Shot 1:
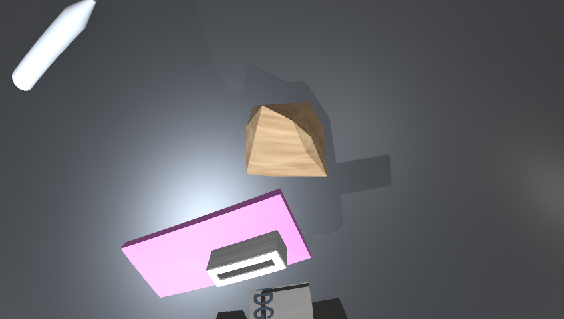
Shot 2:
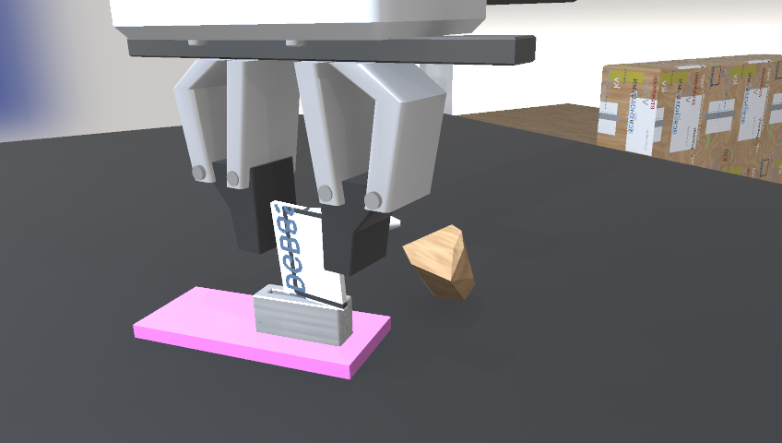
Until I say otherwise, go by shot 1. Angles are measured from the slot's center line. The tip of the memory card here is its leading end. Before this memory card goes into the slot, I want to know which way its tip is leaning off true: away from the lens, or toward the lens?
Toward the lens
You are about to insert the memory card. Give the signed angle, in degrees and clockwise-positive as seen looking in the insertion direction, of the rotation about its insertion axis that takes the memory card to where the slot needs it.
-12°
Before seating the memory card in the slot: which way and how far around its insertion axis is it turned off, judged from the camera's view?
clockwise 12°
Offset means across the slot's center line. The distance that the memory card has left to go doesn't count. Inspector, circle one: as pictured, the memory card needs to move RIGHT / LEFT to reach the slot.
Left
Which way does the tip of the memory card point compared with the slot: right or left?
Left
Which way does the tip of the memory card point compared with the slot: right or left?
Left
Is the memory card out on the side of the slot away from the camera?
Yes
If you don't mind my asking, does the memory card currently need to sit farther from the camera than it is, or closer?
closer
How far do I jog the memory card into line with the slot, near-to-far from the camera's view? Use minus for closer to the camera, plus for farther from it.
-4.2 mm
